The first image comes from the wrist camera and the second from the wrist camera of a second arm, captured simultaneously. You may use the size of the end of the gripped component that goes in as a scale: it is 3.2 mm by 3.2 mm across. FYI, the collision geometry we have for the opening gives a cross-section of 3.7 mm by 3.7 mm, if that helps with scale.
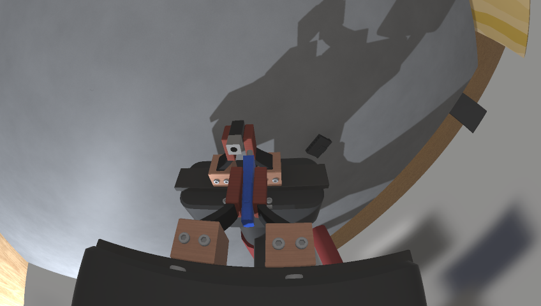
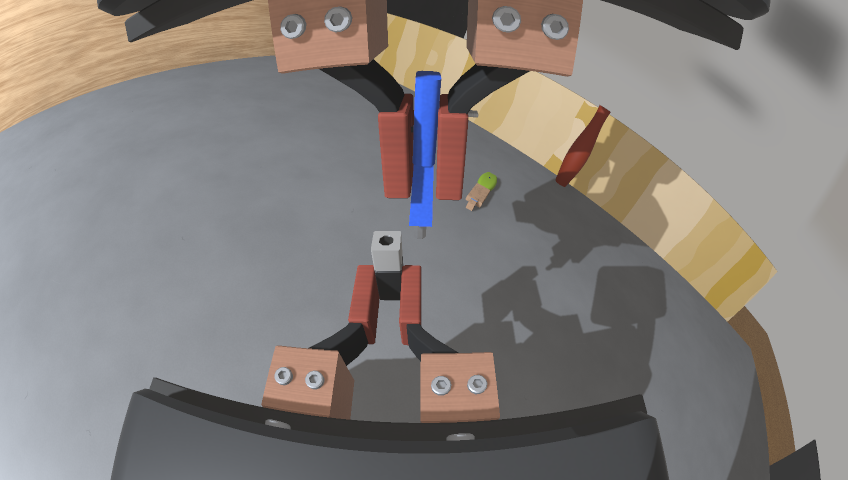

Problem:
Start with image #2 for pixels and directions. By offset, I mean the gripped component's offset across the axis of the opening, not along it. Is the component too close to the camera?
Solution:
Yes.
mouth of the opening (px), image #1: [233, 149]
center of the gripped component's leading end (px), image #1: [249, 151]
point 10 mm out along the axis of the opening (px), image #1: [231, 162]
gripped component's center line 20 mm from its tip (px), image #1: [248, 180]
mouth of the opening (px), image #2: [386, 240]
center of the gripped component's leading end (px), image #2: [419, 235]
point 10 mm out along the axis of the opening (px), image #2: [383, 212]
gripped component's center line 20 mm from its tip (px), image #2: [423, 172]
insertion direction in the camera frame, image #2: [0.00, 0.73, 0.69]
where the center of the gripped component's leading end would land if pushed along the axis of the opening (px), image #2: [419, 240]
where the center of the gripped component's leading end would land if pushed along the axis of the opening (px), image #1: [250, 149]
